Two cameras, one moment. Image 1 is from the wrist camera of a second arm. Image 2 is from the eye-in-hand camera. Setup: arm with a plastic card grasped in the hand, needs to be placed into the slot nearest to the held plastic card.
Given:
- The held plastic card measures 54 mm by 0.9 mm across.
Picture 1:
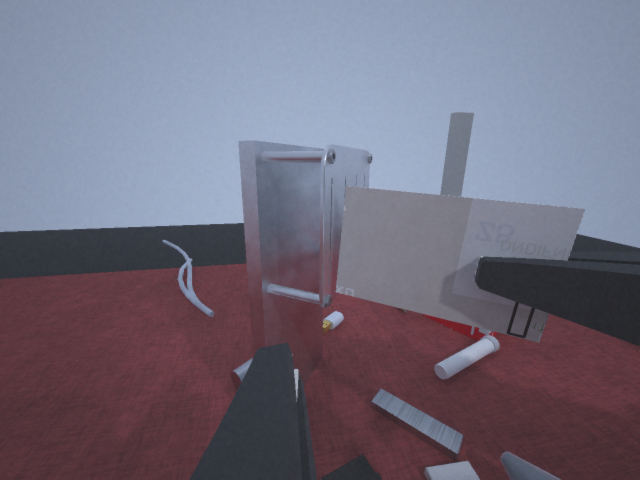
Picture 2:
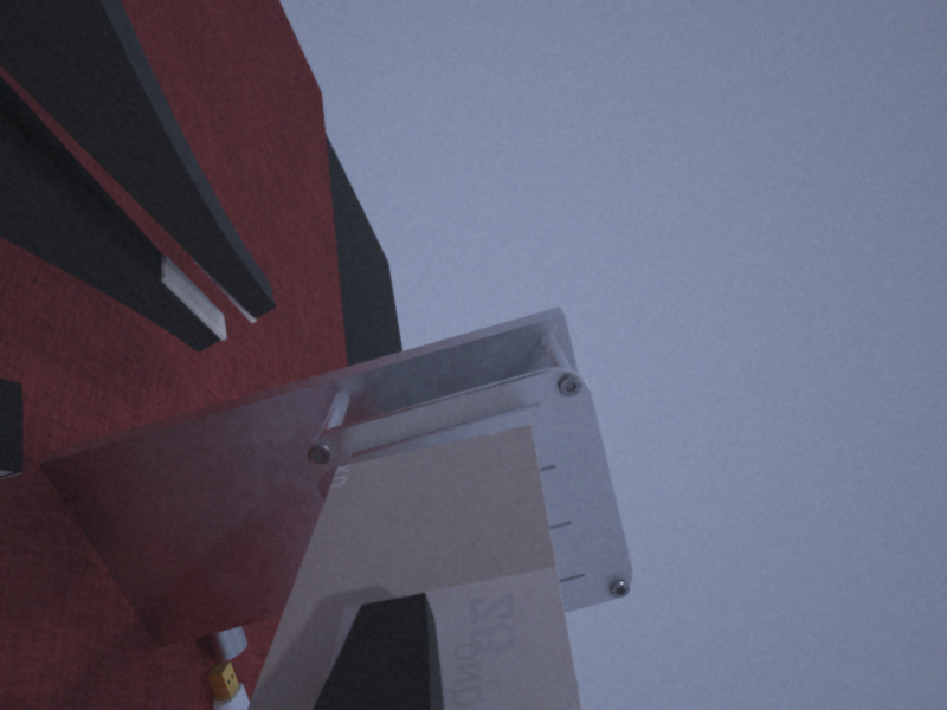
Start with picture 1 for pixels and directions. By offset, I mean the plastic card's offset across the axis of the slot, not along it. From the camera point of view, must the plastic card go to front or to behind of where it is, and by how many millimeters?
To front, 3 mm
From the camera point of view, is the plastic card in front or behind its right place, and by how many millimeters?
Behind, 3 mm
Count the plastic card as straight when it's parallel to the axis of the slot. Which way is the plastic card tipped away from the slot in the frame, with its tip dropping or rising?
rising
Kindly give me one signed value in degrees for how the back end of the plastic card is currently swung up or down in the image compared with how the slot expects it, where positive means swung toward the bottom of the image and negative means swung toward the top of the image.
+3°
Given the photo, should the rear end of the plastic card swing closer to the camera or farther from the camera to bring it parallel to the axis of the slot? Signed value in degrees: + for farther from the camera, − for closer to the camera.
-2
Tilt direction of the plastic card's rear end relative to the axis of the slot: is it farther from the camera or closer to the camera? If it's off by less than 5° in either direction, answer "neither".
neither
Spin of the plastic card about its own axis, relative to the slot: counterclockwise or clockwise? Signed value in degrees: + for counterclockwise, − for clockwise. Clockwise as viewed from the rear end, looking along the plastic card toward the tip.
-1
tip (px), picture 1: (340, 241)
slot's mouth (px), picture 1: (330, 234)
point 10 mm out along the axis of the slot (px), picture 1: (350, 237)
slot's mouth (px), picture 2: (443, 430)
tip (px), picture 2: (433, 447)
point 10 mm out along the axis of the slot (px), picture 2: (443, 448)
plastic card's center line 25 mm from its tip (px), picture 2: (426, 505)
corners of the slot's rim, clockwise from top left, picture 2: (352, 453), (534, 403), (535, 407), (354, 456)
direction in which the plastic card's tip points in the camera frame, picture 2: [0.00, -0.40, 0.92]
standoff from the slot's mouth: 5 mm
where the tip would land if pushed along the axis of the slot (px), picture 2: (433, 438)
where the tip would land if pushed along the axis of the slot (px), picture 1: (331, 240)
